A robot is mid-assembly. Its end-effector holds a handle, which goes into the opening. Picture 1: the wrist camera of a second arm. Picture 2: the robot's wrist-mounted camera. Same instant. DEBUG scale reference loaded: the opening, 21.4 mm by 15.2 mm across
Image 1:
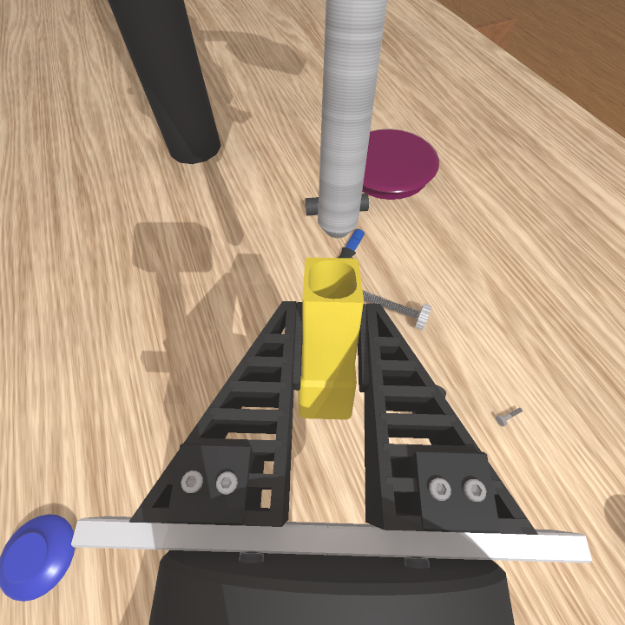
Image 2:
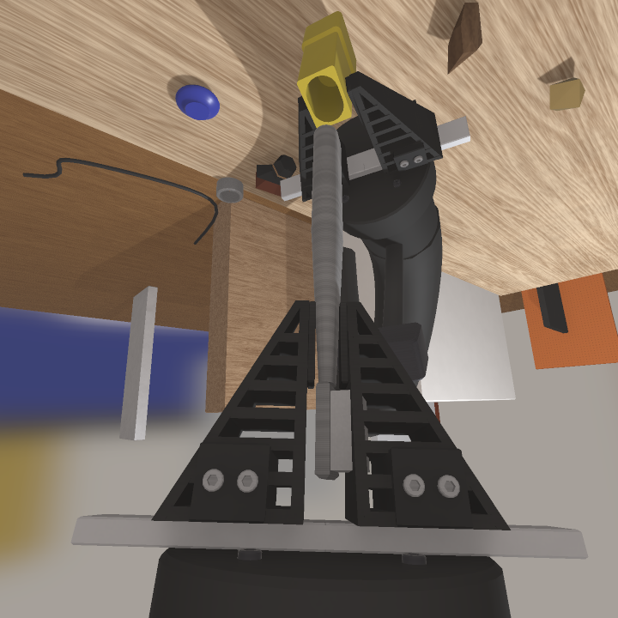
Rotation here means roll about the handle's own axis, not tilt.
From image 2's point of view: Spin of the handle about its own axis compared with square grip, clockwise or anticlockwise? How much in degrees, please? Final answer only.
anticlockwise, 17°

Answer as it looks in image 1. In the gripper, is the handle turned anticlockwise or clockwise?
anticlockwise

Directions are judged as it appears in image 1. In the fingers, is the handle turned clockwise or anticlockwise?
anticlockwise
